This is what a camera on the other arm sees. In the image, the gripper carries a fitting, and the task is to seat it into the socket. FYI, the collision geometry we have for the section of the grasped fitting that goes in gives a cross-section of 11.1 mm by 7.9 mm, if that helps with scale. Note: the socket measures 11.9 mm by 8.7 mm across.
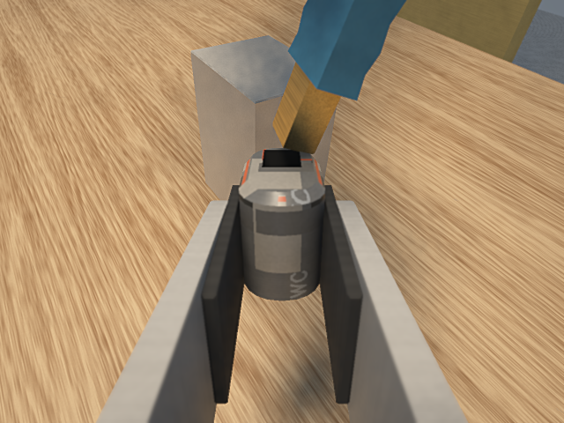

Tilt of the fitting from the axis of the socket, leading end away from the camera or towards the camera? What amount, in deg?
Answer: Away, 8°
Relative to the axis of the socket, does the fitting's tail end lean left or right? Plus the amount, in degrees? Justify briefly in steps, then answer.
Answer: Leading end at (292, 139)
20 mm back along its center line: (327, 56)
If it were straight, that would be at (293, 47)
The difference has a component of 33.5 px right
At about 4.78 px/mm, that's 33.5 / 4.78 = 7.0 mm
Its tail end leans asin(7.0 / 20) = 20° that way, so its leading end points left
Answer: Right, 20°
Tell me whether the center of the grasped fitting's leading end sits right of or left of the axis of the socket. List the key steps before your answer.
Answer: Leading end at (292, 139), socket at (281, 158)
Gap along the axis ≈ 3.3 mm
Pushed straight in, it lands at (292, 153)
Its miss has a component of 10.2 px right
Scale that way ≈ 4.24 px/mm
Offset = 10.2 / 4.24 = 2.4 mm
Answer: Right
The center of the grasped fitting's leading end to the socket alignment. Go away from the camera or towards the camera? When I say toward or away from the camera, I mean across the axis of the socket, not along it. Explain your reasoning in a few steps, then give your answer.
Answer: Leading end at (292, 139), socket at (281, 158)
Gap along the axis ≈ 3.3 mm
Pushed straight in, it lands at (292, 153)
Its miss has a component of 5.1 px away from the camera
Scale that way ≈ 1.42 px/mm
Offset = 5.1 / 1.42 = 3.6 mm
Answer: Towards
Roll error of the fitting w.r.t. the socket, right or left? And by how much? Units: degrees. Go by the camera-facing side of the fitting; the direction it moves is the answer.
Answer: Right, 16°
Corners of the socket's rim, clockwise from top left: (264, 149), (299, 149), (301, 167), (261, 167)
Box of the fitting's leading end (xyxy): [272, 125, 312, 154]
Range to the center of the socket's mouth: 8.8 cm
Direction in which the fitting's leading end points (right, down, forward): [-0.35, 0.76, 0.54]
